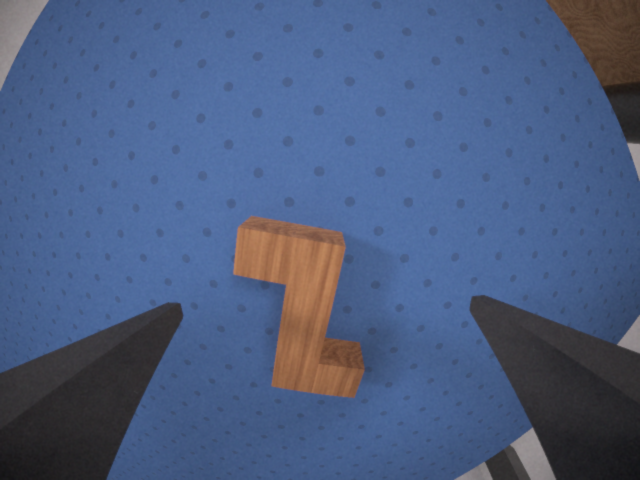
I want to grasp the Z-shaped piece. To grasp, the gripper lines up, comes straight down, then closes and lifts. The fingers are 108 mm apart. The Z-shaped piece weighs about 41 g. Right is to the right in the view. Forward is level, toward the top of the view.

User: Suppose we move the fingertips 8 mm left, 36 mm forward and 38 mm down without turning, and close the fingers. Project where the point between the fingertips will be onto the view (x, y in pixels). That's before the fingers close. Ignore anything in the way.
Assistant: (308, 192)

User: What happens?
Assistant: The fingers miss it, and close on air.

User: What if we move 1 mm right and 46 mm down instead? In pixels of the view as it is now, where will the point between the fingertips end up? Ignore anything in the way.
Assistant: (326, 264)

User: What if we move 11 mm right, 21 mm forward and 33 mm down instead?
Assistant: (351, 229)

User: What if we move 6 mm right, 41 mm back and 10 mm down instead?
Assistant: (338, 380)

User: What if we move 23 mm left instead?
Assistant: (261, 310)
